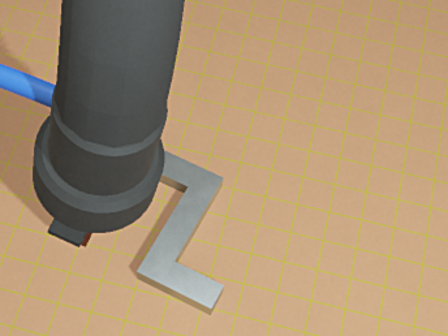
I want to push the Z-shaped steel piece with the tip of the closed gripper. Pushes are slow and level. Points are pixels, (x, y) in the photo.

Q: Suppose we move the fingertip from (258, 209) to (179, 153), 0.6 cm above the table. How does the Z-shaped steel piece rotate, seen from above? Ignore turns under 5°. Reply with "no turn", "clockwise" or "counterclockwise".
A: counterclockwise
